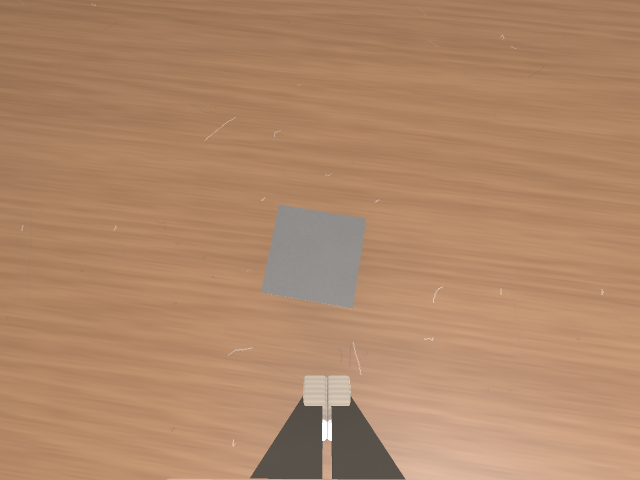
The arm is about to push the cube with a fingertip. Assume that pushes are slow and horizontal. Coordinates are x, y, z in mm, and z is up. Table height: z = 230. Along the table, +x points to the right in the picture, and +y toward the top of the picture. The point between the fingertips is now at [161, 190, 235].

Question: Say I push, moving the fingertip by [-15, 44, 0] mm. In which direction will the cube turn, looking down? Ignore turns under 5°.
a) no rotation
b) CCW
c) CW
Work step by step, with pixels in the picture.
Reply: The push goes from [326, 384] to [284, 255].
In the picture, it goes mostly up.
The center of mass is at [315, 260].
The push's line passes left of the center of mass.
Pushing up, left of the center of mass, turns it clockwise.
Answer: c
